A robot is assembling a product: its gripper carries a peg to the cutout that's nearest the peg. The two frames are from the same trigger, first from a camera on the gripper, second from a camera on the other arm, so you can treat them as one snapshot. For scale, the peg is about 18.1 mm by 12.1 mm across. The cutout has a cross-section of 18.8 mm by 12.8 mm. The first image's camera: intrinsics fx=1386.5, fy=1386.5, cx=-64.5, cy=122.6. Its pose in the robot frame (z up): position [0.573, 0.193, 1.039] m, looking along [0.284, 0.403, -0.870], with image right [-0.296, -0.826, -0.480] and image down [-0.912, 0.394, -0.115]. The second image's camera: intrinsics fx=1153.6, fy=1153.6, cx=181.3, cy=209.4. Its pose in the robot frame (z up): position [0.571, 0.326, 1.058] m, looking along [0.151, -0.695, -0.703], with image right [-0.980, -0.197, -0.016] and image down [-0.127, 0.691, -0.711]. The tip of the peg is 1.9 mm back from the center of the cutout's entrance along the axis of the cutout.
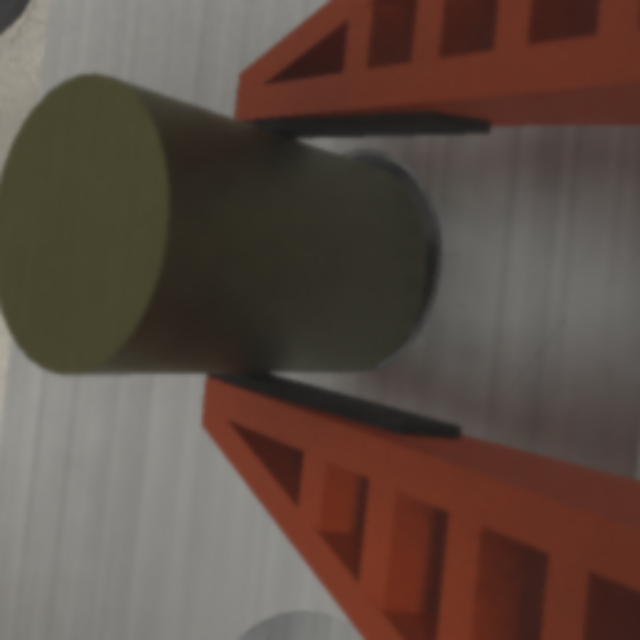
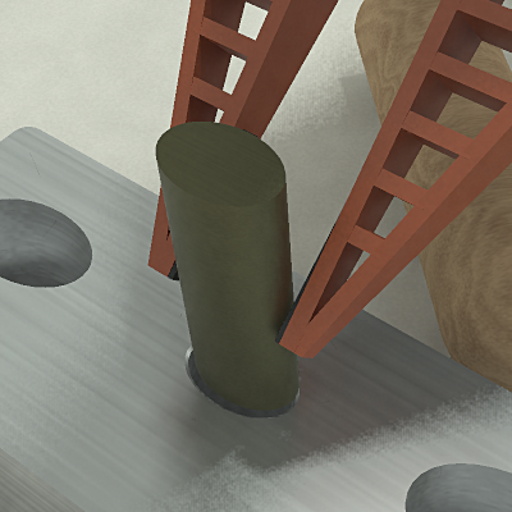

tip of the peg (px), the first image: (355,268)
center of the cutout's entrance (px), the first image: (359,259)
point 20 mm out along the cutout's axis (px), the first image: (303,251)
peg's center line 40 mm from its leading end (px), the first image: (138,232)
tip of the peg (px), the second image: (246,369)
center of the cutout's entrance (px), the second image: (241,375)
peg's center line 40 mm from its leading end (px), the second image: (224,203)
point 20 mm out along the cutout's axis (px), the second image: (244,290)
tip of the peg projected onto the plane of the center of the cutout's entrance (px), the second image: (245,377)
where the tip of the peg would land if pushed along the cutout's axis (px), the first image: (360,268)
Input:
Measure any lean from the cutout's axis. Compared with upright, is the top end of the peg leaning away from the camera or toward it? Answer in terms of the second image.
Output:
toward
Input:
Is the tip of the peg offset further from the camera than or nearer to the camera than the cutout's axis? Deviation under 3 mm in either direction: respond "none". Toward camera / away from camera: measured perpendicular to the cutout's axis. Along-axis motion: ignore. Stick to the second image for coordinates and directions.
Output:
none
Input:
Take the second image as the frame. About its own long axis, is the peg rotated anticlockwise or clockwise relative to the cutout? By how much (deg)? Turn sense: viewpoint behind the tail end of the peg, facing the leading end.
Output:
0°
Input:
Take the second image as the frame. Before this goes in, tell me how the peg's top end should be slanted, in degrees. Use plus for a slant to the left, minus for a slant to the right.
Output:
-5°
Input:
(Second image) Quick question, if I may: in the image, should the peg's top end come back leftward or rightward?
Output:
It should come back 5° rightward.
